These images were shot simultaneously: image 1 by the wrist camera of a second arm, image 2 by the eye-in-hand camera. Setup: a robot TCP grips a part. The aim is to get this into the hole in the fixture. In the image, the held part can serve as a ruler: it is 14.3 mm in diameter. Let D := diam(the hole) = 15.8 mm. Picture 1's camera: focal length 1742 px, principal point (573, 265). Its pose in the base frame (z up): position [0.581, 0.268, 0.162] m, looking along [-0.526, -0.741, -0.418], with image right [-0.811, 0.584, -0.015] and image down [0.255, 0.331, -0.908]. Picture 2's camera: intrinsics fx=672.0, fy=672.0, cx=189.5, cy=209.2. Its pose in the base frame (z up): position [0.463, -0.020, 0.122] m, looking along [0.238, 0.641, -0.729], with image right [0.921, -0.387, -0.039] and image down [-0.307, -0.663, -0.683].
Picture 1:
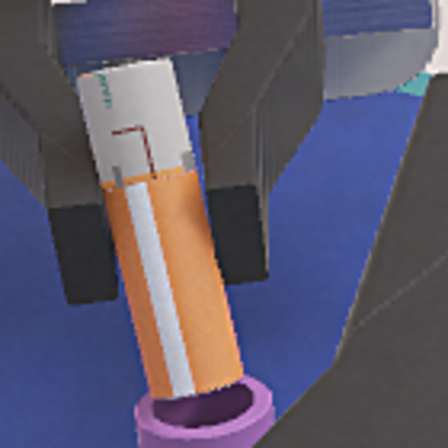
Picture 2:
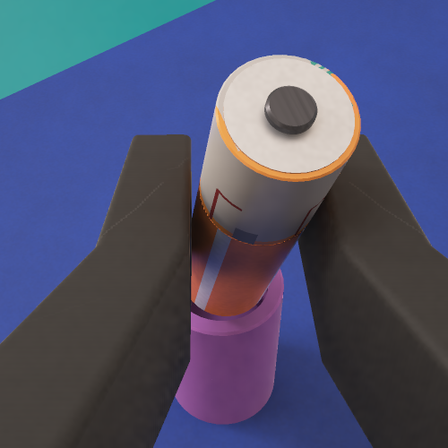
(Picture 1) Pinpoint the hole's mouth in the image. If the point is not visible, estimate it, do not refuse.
(203, 402)
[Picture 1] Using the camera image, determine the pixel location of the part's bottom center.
(198, 387)
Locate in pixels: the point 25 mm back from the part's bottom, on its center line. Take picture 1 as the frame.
(161, 229)
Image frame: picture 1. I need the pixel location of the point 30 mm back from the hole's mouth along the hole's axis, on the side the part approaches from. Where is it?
(182, 224)
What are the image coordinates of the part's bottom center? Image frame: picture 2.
(224, 274)
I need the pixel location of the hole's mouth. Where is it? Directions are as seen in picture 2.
(221, 281)
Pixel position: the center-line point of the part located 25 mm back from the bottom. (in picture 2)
(248, 214)
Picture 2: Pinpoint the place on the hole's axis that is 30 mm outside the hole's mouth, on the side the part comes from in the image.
(220, 146)
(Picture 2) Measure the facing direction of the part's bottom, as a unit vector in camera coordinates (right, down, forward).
[-0.08, 0.40, 0.91]
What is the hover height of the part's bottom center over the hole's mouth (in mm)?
2.4
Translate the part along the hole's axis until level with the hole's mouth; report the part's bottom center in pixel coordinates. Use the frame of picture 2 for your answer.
(224, 283)
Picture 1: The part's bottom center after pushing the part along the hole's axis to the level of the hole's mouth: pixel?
(200, 401)
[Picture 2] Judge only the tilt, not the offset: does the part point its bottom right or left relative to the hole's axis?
left
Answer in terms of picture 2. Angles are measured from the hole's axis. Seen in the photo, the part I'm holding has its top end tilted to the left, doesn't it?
No
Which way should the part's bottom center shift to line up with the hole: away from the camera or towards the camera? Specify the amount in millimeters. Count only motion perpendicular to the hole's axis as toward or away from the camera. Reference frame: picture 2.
0.5 mm away
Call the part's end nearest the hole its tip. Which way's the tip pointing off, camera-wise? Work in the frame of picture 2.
Away from the camera.
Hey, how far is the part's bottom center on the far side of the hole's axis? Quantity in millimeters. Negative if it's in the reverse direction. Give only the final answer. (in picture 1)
0.5
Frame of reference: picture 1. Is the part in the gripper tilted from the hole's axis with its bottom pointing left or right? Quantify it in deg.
6° right
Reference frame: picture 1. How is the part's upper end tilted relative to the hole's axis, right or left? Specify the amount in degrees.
6° left
